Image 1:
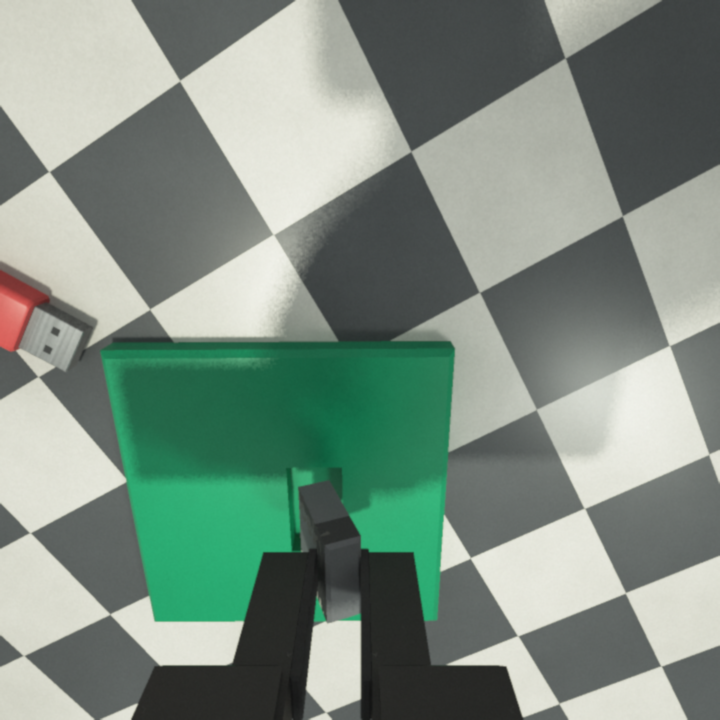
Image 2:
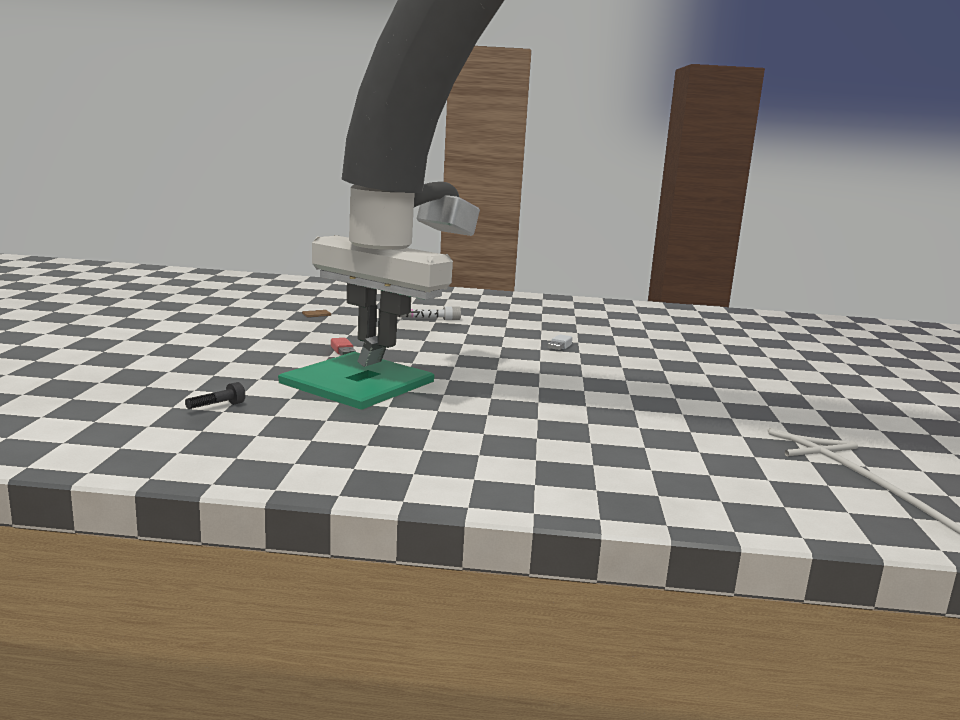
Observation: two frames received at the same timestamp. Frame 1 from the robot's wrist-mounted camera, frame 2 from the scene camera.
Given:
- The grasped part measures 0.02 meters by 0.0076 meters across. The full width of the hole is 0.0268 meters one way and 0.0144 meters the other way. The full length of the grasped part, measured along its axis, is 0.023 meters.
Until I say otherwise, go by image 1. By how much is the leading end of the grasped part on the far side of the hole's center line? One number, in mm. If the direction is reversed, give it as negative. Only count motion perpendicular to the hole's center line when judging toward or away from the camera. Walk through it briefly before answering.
Image 1: leading end at [314, 516], hole at [315, 511]
Image 2: leading end at [369, 362], hole at [363, 375]
Let g be the gap along the axis, d the offset away from image 1's camera, and s the offset to the right in image 1
s ≈ -0.2 mm
In image 1 it looks 1.4 mm out along the axis: 0.61 g + 0.79 d = 1.4
In image 2 it looks 10.4 mm out along the axis: 0.95 g - 0.2 d - 0.24 s = 10.4
Solving: g = 9.7 mm, d = -5.7 mm
So: -5.7
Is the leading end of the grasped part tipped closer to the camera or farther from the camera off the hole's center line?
Farther
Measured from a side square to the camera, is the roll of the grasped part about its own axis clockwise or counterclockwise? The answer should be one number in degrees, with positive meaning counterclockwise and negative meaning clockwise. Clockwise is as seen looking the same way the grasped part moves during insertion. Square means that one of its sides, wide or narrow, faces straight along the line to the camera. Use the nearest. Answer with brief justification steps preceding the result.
Across its leading end, its midline runs from [302, 519] to [325, 513]
Square to the camera, that would run from [303, 522] to [325, 510]
So it's rolled about 18° clockwise
So: -18
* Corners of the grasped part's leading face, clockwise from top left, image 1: [300, 487], [324, 481], [326, 544], [303, 550]
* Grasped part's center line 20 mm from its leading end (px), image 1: [340, 574]
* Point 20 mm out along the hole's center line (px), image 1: [308, 567]
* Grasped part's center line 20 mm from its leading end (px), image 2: [376, 341]
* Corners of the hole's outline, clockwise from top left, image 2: [344, 377], [367, 369], [381, 373], [358, 382]
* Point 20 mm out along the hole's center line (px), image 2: [363, 351]
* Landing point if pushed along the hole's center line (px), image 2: [368, 374]
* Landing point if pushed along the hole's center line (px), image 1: [317, 492]
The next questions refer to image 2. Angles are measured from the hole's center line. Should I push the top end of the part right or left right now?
Left
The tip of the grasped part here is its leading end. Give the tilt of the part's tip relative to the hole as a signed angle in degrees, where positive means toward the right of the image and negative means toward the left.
-16°
